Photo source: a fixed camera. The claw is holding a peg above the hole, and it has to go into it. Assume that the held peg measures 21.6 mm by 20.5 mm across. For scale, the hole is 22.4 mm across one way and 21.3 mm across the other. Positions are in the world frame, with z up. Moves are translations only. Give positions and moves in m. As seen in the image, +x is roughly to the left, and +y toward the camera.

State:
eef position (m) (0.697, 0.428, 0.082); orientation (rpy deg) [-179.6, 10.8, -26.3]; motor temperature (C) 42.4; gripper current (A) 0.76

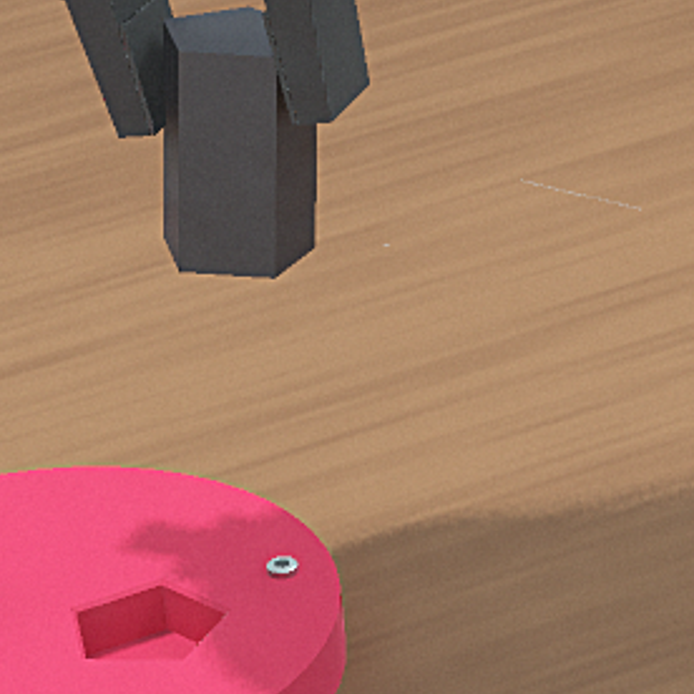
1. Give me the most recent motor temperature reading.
42.4 C
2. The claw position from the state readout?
(0.697, 0.428, 0.082)
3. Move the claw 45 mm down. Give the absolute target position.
(0.697, 0.428, 0.037)
